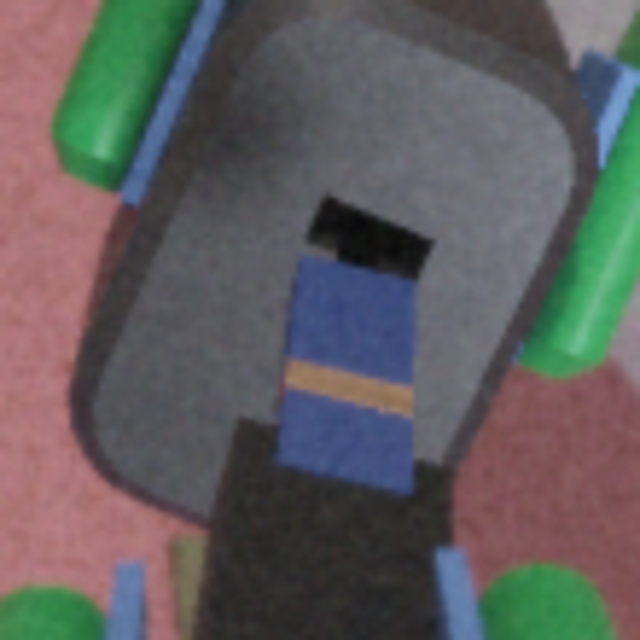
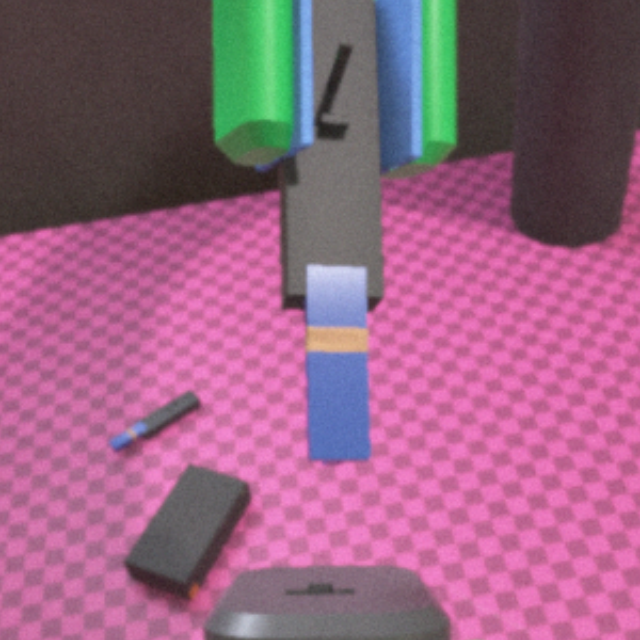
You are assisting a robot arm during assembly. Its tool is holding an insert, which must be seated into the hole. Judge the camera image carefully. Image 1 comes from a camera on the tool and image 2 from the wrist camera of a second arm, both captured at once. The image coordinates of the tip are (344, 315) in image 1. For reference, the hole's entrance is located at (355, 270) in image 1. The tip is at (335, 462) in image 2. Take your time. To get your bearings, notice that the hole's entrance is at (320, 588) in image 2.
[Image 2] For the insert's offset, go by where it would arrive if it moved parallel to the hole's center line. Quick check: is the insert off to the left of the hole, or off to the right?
It's off to the right.
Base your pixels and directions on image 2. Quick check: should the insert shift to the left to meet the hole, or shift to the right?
It should shift to the left.
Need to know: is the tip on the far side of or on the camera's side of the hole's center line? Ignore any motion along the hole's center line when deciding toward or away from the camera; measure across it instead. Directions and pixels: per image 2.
Camera's side
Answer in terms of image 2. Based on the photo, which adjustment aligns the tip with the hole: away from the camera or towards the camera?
Away
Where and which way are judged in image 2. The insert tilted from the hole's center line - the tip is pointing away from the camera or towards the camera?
Towards
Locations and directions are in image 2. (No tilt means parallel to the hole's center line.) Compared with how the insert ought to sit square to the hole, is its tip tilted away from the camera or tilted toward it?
Toward it
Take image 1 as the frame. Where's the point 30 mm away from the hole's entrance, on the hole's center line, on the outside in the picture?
(366, 513)
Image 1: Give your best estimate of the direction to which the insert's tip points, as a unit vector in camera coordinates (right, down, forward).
[0.06, -0.35, 0.93]
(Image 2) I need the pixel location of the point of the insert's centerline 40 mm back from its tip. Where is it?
(326, 89)
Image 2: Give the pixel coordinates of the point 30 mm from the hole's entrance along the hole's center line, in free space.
(316, 293)
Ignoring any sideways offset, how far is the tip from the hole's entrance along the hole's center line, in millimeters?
12.8 mm
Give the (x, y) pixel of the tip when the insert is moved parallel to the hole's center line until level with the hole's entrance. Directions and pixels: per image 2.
(337, 591)
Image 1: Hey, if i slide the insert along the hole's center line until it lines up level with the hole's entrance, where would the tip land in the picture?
(341, 229)
